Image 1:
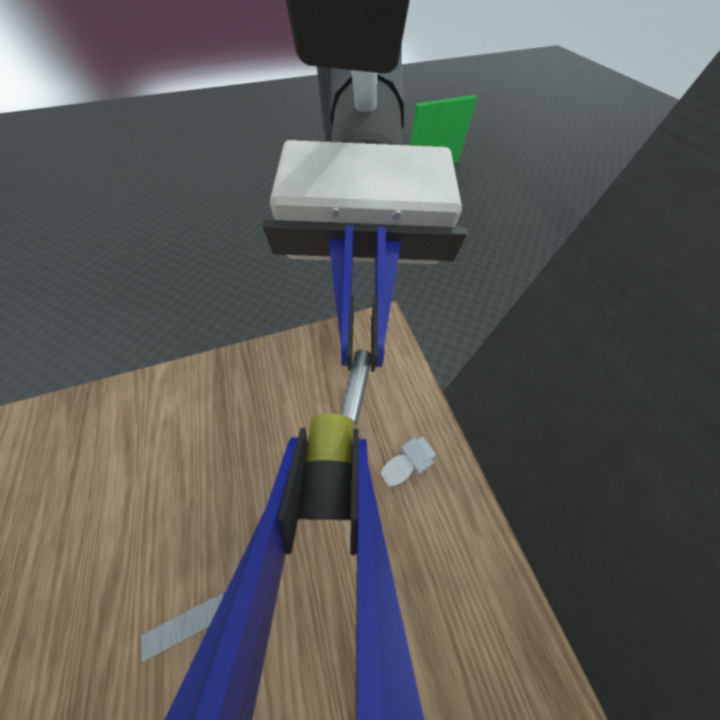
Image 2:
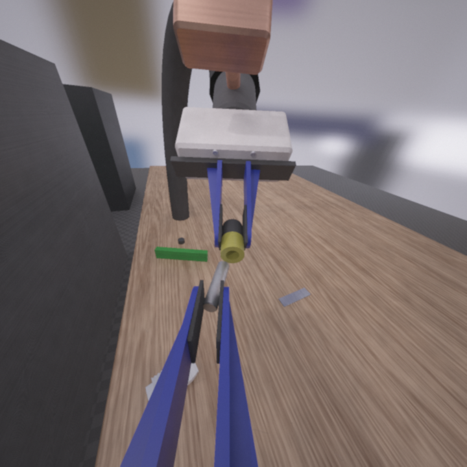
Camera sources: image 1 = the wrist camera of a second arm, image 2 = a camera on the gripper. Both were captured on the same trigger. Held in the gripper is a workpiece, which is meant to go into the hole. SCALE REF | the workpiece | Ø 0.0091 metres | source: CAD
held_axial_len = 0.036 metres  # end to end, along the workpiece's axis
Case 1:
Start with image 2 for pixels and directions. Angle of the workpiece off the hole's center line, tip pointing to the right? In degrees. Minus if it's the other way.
11

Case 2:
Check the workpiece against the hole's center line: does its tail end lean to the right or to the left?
Left

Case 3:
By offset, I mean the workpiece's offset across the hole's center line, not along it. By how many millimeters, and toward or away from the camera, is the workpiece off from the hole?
8.6 mm away from the camera.

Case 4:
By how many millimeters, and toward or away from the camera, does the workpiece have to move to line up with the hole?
8.6 mm toward the camera.

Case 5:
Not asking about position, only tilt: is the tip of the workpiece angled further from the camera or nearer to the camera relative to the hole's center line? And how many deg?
Further, 6°

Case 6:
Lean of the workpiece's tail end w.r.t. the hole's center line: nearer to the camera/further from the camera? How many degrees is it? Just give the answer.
Nearer, 6°

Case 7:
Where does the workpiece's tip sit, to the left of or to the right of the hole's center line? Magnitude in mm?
Left, 6.3 mm

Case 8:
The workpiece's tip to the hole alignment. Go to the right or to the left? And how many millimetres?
Right, 6.3 mm
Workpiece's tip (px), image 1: (347, 422)
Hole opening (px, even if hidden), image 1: (332, 420)
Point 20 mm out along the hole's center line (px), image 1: (335, 377)
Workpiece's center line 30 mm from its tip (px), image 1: (361, 363)
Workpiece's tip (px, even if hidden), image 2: (223, 265)
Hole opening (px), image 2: (232, 255)
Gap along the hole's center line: 2.1 mm
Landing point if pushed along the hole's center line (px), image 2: (223, 262)
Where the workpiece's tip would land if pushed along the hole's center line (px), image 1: (347, 427)
